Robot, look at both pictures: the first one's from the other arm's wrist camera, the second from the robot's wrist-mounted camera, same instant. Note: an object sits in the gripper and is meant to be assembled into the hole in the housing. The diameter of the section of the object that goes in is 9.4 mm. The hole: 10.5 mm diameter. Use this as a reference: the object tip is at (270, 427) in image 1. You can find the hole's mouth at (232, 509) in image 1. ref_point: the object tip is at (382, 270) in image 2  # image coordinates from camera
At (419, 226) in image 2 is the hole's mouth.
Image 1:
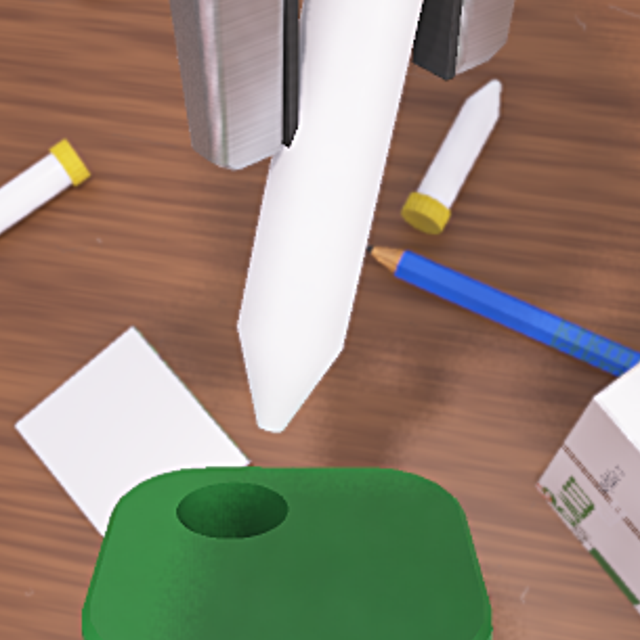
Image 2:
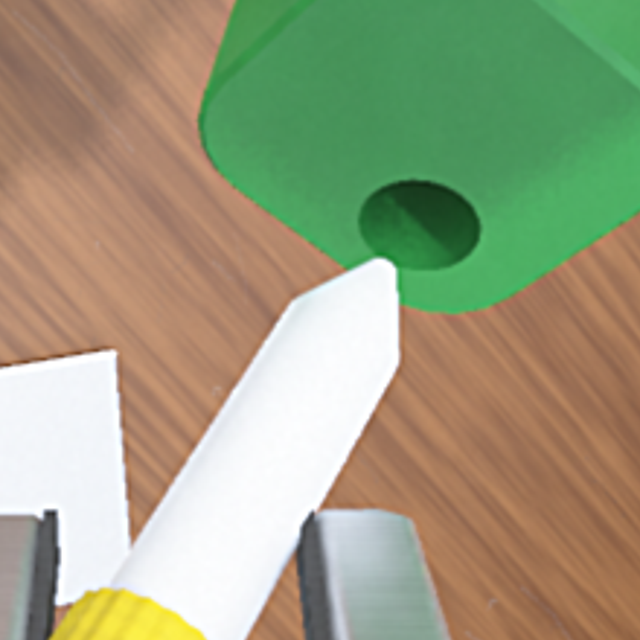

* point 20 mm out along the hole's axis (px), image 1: (227, 308)
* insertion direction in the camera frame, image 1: [0.00, 0.90, 0.44]
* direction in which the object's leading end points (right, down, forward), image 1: [-0.21, 0.94, 0.28]
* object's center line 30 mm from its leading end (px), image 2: (214, 549)
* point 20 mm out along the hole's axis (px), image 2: (393, 400)
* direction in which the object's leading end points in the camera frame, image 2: [0.45, -0.60, 0.66]
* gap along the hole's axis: 9.0 mm
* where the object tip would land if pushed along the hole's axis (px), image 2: (394, 197)
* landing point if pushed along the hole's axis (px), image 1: (271, 514)
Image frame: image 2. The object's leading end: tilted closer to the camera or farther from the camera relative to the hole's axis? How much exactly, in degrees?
closer, 1°
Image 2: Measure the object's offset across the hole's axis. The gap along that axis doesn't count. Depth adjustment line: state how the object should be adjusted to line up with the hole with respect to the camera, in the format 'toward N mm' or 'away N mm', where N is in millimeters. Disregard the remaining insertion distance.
away 2.9 mm
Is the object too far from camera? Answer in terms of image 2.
No
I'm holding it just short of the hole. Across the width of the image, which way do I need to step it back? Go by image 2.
To the right.
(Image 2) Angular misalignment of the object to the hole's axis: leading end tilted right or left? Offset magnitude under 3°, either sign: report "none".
right
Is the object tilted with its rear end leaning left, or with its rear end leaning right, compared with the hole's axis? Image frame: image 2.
left
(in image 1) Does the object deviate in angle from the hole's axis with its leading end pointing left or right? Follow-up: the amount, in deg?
left, 12°
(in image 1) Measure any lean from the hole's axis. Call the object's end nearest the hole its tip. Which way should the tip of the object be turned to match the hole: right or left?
Right
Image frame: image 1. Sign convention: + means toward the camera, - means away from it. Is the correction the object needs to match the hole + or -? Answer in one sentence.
The correction is -.
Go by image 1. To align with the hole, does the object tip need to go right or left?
left
